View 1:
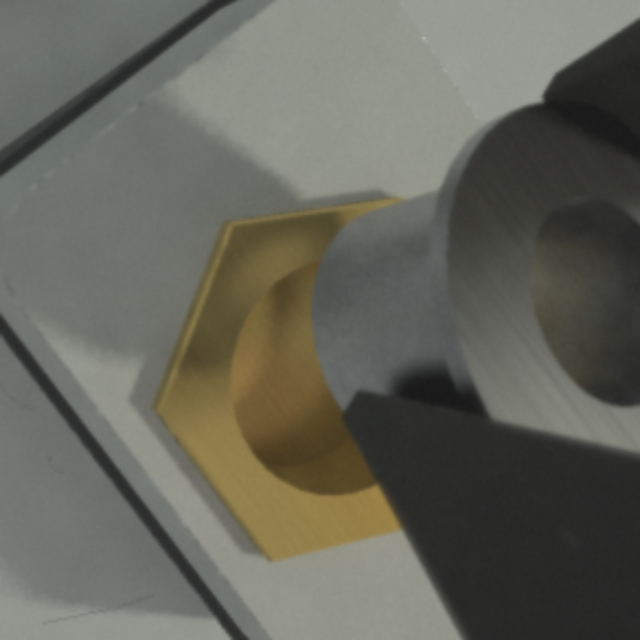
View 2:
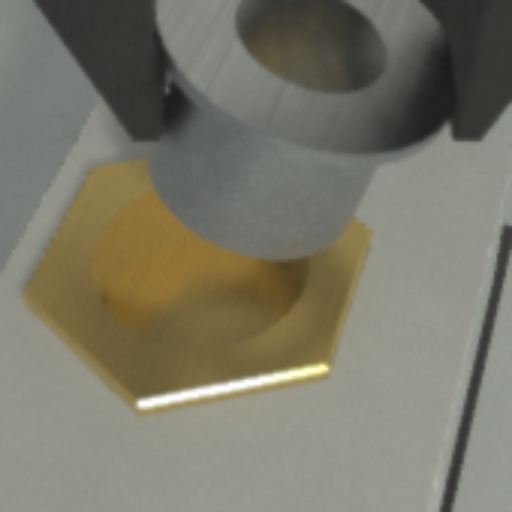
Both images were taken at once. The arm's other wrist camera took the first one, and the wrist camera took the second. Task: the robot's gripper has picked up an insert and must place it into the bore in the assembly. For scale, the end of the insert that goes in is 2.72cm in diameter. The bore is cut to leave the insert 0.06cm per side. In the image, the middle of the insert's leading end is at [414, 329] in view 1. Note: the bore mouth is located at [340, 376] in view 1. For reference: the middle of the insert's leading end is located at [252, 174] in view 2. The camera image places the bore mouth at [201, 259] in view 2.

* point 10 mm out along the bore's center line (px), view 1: [387, 393]
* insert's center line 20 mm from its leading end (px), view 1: [570, 305]
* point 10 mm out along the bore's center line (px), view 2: [198, 208]
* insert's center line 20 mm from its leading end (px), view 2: [301, 61]
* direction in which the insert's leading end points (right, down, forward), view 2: [-0.29, 0.71, 0.64]
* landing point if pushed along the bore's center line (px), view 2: [253, 241]
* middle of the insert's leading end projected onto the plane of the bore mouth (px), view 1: [351, 314]

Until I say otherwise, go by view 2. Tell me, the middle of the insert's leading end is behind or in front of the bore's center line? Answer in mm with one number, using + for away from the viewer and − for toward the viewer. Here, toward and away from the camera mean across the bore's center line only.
3

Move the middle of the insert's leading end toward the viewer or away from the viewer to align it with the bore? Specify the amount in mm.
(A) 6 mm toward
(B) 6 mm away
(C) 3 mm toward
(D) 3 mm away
C

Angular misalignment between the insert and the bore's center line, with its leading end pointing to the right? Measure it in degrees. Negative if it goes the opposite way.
-17

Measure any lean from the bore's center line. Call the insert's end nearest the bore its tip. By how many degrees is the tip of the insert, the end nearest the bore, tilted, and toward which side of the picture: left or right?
17° to the left
